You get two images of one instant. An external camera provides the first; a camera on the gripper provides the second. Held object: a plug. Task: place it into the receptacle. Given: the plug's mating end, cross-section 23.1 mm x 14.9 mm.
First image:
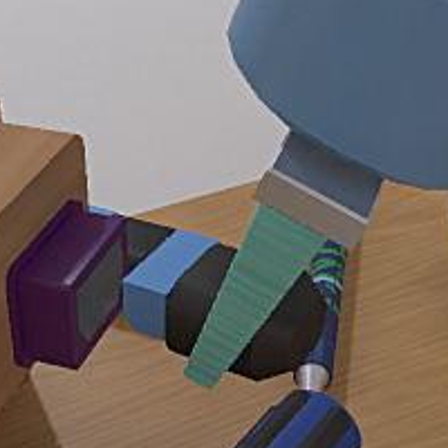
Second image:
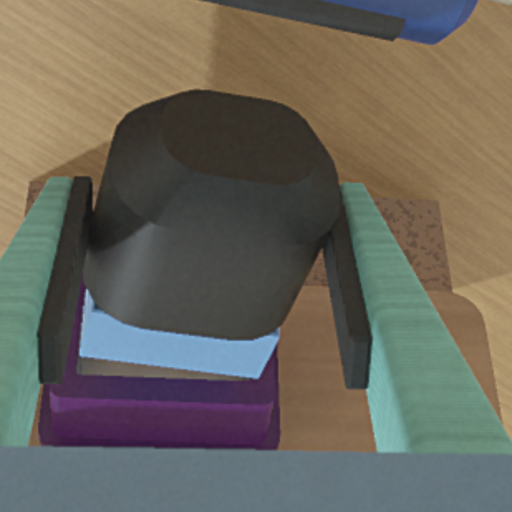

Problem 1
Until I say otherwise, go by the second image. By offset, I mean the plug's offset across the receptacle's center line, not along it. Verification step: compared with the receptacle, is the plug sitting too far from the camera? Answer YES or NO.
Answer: NO

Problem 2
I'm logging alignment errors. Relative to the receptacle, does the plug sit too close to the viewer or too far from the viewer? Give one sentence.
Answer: It sits too close to the viewer.

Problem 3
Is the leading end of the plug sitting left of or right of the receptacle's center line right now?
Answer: Right

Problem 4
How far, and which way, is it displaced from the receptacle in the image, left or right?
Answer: 0.7 mm right

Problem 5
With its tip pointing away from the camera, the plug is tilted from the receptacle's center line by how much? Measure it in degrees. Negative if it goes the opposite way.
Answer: -1

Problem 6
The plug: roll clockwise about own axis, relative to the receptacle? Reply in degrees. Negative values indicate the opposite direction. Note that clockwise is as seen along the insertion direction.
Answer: 0

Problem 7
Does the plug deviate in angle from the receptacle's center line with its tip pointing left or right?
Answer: Left

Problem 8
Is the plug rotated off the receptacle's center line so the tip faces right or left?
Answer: Left
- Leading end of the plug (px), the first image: (151, 282)
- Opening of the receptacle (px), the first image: (101, 292)
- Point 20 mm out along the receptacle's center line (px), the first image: (185, 310)
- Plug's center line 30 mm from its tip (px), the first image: (277, 323)
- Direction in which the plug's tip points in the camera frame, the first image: [-0.84, -0.28, 0.46]
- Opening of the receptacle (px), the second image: (165, 327)
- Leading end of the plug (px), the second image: (171, 317)
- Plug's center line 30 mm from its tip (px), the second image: (224, 175)
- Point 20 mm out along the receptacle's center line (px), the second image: (170, 245)
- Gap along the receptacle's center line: 12.4 mm
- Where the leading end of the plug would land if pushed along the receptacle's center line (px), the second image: (167, 365)
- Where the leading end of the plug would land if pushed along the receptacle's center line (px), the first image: (98, 271)

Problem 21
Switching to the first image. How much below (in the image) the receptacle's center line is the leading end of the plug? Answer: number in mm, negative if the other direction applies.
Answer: -4.4

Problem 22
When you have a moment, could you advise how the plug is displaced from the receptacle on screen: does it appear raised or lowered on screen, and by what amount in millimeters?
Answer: Raised, 4.4 mm
